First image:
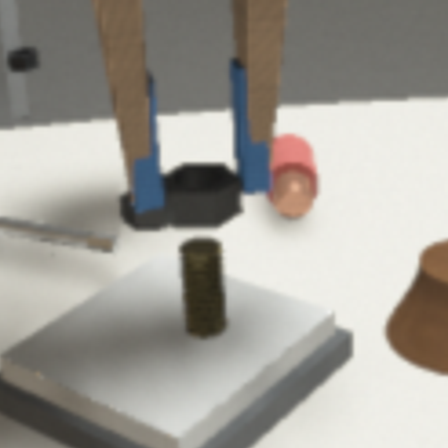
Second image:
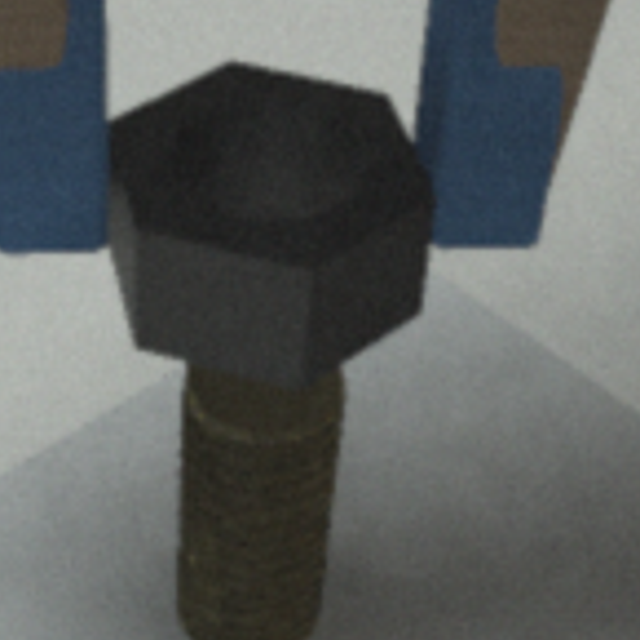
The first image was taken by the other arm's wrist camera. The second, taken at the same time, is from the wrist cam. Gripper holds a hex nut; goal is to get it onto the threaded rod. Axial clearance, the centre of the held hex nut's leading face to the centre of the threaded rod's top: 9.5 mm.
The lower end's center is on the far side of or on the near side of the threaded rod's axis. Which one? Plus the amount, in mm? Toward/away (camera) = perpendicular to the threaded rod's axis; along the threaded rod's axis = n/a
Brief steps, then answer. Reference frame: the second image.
The second image: lower end at [261, 279], threaded rod at [265, 378]
The first image: lower end at [201, 213], threaded rod at [200, 245]
Let g be the gap along the axis, d the offset away from the second image's camera, and s the offset to the right in the second image
s ≈ -0.7 mm
In the second image it looks 6.5 mm out along the axis: 0.72 g + 0.7 d = 6.5
In the first image it looks 8.6 mm out along the axis: 0.88 g - 0.47 d - 0.03 s = 8.6
Solving: g = 9.5 mm, d = -0.5 mm
Final answer: Near side, 0.5 mm
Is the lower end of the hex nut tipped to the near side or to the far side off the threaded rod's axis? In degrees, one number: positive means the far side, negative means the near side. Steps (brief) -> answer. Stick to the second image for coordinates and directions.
If it were straight, the hex nut would be seen about 49° from end-on
It's seen about 49° from end-on
Its top leans 49 - 49 = 0°
Final answer: 0
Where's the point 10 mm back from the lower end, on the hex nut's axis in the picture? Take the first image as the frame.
[198, 178]
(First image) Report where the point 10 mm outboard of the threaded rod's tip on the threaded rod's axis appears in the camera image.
[198, 212]
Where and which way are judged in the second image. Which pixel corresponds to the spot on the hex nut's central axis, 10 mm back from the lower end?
[268, 160]
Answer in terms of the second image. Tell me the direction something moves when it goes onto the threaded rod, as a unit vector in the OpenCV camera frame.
[0.00, 0.76, 0.64]
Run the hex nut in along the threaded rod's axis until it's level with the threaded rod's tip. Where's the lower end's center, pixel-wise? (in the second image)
[254, 381]
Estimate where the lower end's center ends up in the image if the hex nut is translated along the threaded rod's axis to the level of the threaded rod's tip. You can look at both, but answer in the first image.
[203, 244]
